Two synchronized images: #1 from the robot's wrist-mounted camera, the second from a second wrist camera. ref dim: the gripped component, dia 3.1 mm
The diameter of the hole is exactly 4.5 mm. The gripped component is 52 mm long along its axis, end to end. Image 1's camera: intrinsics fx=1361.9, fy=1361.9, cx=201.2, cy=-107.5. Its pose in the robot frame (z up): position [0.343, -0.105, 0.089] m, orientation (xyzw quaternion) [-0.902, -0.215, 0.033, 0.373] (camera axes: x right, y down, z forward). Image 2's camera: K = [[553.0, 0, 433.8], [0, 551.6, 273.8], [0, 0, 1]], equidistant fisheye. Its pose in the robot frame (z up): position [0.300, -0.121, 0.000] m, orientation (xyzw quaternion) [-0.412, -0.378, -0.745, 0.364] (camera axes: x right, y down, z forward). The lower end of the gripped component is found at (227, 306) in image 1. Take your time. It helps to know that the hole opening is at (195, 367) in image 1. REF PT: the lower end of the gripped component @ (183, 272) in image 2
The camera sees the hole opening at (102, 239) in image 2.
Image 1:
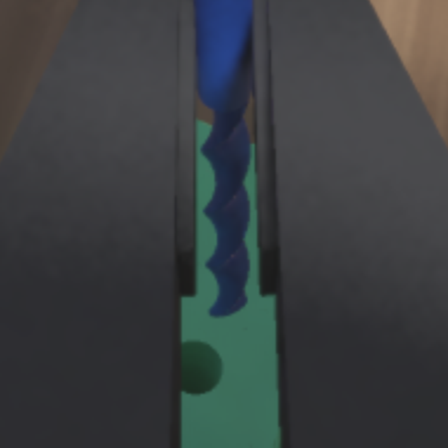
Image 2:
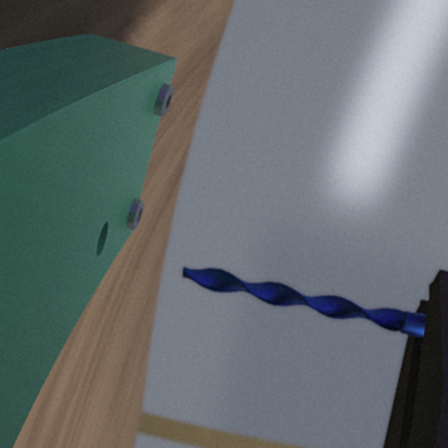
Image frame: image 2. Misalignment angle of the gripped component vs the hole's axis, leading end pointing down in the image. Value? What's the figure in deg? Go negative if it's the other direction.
2

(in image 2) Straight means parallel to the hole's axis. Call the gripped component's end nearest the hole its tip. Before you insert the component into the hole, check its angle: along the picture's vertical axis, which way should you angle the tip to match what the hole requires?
Up

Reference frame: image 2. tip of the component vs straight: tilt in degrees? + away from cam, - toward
+7°

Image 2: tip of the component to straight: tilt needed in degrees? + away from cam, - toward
-7°

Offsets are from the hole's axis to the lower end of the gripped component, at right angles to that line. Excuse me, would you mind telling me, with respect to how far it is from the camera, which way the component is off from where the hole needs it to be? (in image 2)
Too far from the camera

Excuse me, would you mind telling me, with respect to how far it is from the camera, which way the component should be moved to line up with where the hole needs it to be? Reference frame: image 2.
Nearer the camera

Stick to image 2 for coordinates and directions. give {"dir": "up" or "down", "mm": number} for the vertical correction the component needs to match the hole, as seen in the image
{"dir": "up", "mm": 1}

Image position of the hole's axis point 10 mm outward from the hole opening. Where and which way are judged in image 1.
(208, 308)

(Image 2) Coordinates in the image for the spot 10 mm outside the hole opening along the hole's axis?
(176, 260)

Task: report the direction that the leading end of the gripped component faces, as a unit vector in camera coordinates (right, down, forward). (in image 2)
[-0.94, -0.22, -0.26]

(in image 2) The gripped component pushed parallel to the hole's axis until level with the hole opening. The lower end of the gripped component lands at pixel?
(101, 248)

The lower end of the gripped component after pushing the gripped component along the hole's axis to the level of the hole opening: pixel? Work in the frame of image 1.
(211, 373)
